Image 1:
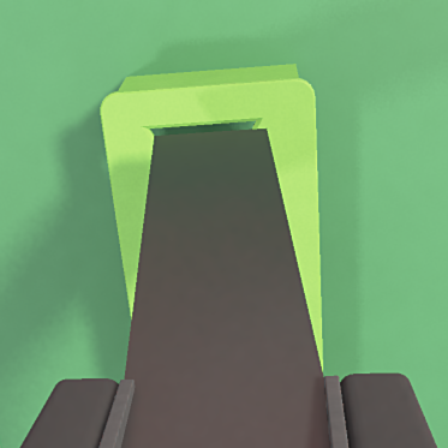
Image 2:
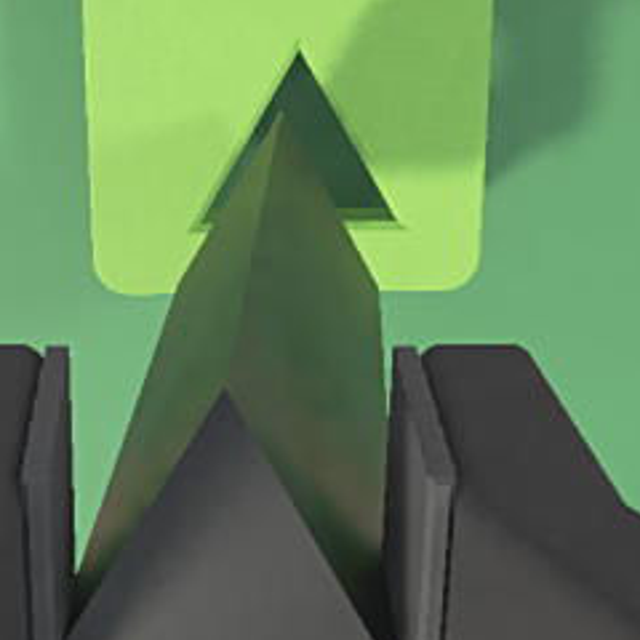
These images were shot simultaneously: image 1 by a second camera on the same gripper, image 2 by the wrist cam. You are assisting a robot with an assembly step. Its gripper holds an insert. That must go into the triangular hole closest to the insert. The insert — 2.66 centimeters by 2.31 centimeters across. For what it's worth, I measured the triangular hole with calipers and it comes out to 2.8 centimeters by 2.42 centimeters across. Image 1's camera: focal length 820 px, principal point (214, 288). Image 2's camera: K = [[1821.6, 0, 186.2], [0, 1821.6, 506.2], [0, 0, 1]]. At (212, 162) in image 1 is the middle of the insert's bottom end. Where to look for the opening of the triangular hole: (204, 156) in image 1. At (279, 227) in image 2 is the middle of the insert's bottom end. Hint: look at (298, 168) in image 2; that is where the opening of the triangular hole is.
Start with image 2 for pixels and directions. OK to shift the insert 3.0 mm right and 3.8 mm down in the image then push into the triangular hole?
No. That move goes the wrong way. Tilt the insert's back end 3 degrees right and 3 degrees down in the image, pivoting on its tip. Move the insert 3.0 mm right and 3.8 mm up in the image. Then guide it straight in.
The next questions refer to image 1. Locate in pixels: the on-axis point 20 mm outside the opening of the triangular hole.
(200, 182)
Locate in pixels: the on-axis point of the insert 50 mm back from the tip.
(217, 261)
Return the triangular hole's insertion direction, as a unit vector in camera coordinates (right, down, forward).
[0.04, -0.46, 0.89]
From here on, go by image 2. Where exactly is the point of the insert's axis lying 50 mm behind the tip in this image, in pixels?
(263, 331)
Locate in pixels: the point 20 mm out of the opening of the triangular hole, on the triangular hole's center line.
(304, 205)
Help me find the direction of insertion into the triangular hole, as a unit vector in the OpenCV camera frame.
[0.02, -0.41, 0.91]
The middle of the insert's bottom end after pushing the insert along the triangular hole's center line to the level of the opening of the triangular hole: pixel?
(276, 194)
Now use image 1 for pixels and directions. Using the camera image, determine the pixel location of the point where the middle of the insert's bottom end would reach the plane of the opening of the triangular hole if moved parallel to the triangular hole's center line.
(215, 141)
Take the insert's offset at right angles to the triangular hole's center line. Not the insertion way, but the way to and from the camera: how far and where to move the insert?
4.3 mm farther from the camera
